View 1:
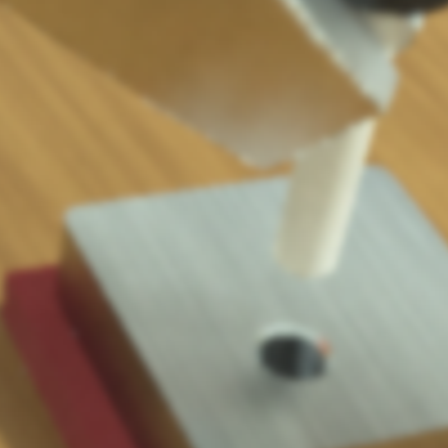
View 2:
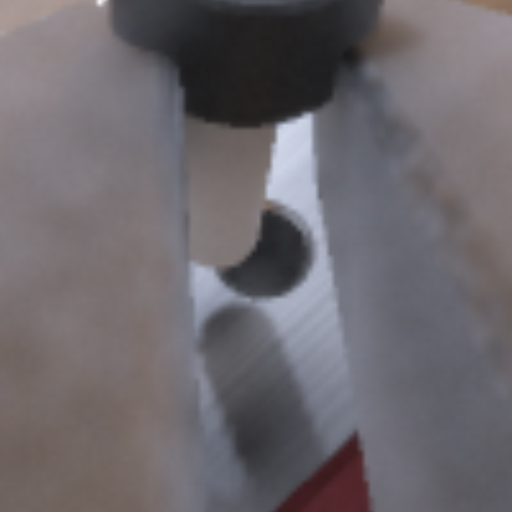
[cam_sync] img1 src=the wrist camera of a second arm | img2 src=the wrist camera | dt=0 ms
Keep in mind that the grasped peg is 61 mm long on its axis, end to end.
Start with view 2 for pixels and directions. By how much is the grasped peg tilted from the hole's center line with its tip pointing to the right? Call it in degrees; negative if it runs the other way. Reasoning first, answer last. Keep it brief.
Tip at [215, 232]
30 mm back along its center line: [233, 91]
If it were straight, that would be at [215, 95]
The difference has a component of 17.6 px to the right
At about 12.89 px/mm, that's 17.6 / 12.89 = 1.4 mm
Its back end leans asin(1.4 / 30) = 3° that way, so its tip points to the left
So: -3
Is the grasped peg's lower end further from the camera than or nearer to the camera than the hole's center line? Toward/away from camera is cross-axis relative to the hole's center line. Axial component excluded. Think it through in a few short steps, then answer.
View 2: tip at [215, 232], hole at [262, 248]
View 1: tip at [302, 261], hole at [293, 352]
Let g be the gap along the axis, d the offset away from view 2's camera, and s the offset to the right in view 2
s ≈ -4.5 mm
In view 2 it looks 1.2 mm out along the axis: 0.35 g + 0.94 d + 0.03 s = 1.2
In view 1 it looks 11.2 mm out along the axis: 0.75 g - 0.11 d - 0.65 s = 11.2
Solving: g = 10.7 mm, d = -2.5 mm
So: Nearer
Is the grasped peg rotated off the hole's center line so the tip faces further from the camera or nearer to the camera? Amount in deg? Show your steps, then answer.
Tip at [215, 232]
30 mm back along its center line: [233, 91]
If it were straight, that would be at [215, 95]
The difference has a component of 4.1 px further from the camera
At about 11.66 px/mm, that's 4.1 / 11.66 = 0.4 mm
Its back end leans asin(0.4 / 30) = 1° that way, so its tip points nearer to the camera
So: 1° nearer
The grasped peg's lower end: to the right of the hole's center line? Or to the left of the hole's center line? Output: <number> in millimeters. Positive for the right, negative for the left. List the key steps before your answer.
Tip at [215, 232], hole at [262, 248]
Gap along the axis ≈ 10.7 mm
Pushed straight in, it lands at [215, 271]
Its miss has a component of 45.6 px to the left
Scale that way ≈ 10.2 px/mm
Offset = 45.6 / 10.2 = 4.5 mm
So: -4.5
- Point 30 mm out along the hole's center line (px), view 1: [342, 163]
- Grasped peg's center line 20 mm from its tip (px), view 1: [334, 136]
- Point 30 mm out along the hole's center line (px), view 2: [270, 123]
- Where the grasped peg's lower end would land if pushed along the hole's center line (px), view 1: [286, 324]
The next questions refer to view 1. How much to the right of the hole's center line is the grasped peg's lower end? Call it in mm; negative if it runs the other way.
-1.7
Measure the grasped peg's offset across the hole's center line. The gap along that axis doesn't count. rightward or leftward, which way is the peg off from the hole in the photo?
leftward
